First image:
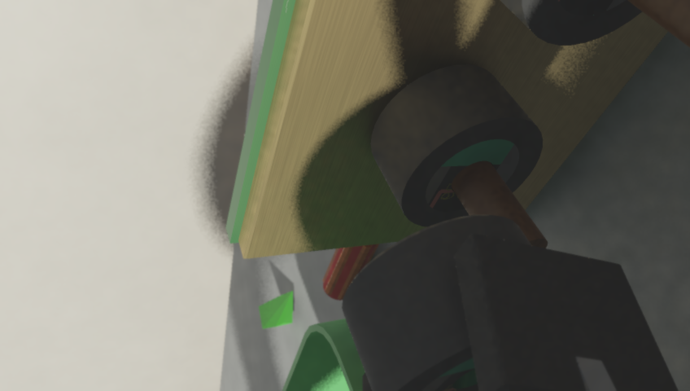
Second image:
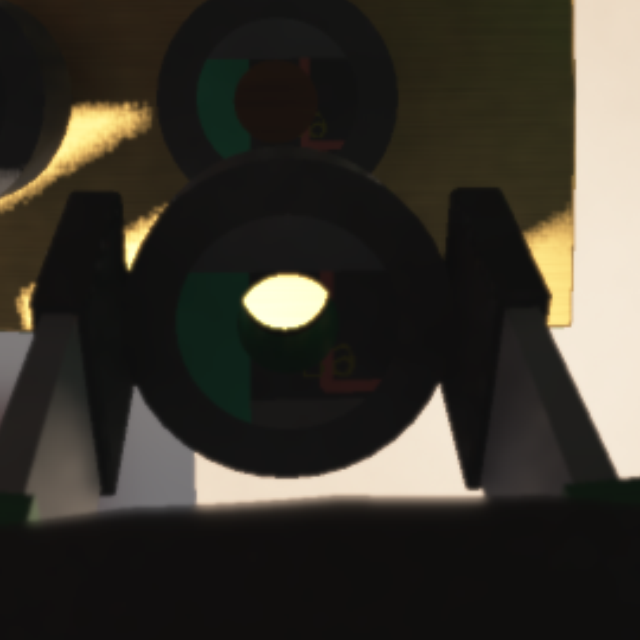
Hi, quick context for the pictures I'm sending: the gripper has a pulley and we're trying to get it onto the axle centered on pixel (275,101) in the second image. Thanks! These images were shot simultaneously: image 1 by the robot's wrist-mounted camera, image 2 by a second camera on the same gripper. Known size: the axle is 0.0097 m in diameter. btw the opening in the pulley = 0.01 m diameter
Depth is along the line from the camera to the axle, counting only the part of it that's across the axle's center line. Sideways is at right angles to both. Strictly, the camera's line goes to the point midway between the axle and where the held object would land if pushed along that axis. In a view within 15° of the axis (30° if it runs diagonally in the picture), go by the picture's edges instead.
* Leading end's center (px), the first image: [431, 273]
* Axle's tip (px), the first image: [524, 254]
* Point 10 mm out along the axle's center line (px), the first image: [555, 299]
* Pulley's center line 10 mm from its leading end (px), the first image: [457, 324]
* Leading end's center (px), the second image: [284, 286]
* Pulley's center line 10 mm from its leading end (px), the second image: [286, 305]
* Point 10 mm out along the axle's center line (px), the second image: [274, 103]
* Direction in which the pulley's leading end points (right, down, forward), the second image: [-0.02, 0.01, 1.00]
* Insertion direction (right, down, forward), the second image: [0.00, 0.01, 1.00]
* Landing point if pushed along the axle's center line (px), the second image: [284, 285]
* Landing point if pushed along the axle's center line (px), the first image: [429, 270]

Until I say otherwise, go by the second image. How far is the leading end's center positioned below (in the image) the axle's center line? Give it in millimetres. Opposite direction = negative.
21.6

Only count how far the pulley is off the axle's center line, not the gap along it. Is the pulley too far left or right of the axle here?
right

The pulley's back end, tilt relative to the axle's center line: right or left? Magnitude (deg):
1 degree right

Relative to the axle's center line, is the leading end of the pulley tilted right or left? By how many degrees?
1 degree left
